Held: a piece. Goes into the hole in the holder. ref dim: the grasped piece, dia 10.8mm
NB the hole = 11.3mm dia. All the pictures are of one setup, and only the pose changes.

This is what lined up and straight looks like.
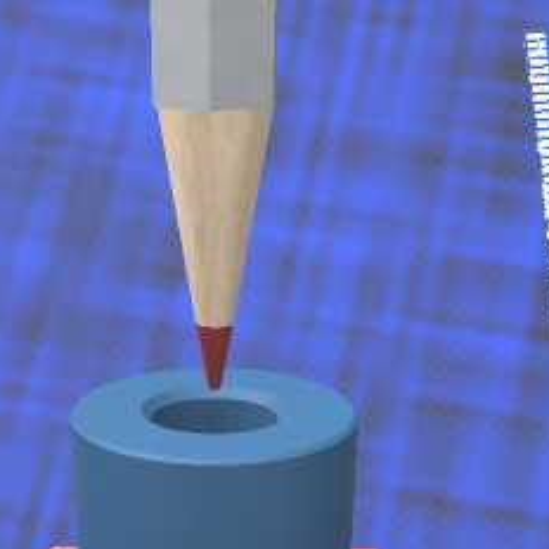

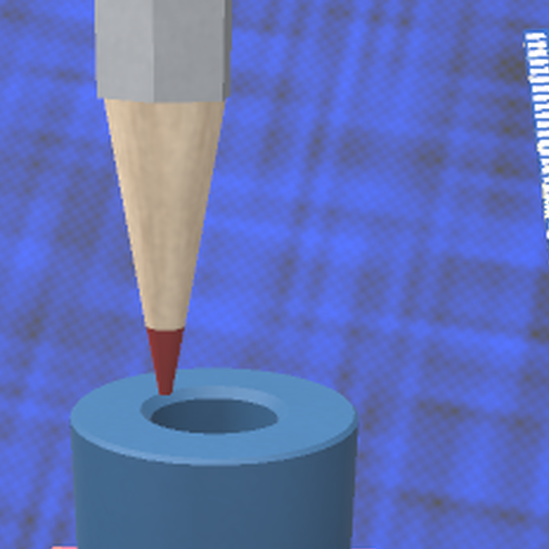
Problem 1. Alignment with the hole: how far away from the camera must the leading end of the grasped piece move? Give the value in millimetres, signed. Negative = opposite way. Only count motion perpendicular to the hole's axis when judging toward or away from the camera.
4
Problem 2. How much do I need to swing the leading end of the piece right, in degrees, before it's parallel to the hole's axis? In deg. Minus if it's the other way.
1
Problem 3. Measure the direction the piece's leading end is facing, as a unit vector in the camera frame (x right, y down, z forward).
[-0.02, 0.90, 0.44]

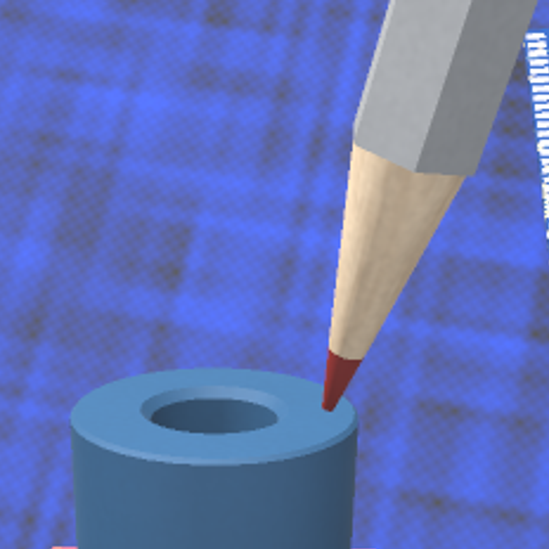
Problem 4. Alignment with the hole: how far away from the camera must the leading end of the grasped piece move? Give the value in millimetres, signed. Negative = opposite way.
0
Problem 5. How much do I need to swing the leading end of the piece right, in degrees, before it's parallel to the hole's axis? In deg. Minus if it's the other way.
13
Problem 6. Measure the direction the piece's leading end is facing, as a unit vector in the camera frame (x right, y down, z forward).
[-0.22, 0.77, 0.60]
